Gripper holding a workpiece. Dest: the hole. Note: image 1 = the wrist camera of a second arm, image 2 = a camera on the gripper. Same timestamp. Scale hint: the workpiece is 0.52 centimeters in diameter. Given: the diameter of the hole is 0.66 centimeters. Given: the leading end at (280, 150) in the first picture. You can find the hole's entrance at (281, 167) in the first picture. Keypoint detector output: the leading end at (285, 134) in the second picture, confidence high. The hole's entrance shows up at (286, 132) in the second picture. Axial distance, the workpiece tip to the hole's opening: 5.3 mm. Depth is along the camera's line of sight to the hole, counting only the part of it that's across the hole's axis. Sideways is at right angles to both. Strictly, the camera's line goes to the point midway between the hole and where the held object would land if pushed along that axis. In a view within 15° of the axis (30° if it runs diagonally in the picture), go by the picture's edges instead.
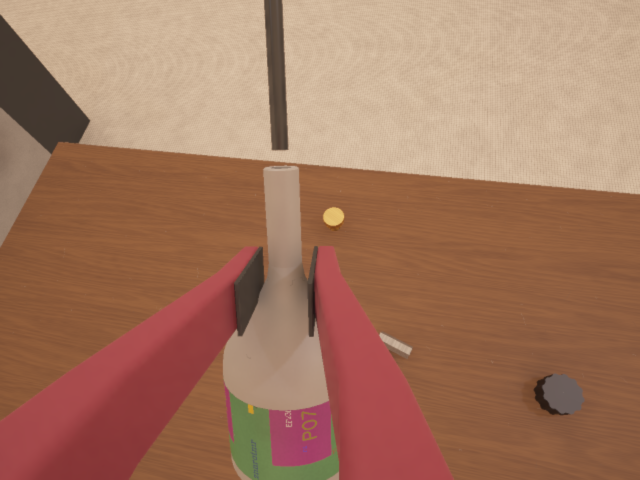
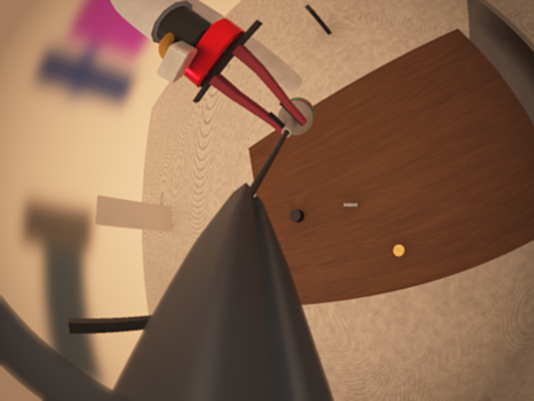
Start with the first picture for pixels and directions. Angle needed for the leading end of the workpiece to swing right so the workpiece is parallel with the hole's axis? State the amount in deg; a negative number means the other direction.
0
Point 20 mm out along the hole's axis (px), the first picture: (277, 99)
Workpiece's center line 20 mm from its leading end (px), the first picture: (276, 80)
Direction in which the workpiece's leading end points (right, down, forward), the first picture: [0.03, 0.96, 0.28]
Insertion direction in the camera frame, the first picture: [0.03, 0.96, 0.28]
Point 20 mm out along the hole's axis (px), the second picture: (282, 138)
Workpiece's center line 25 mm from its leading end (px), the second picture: (280, 142)
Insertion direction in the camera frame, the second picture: [0.27, -0.55, 0.79]
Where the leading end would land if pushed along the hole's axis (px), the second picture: (286, 132)
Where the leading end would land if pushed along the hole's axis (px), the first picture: (281, 167)
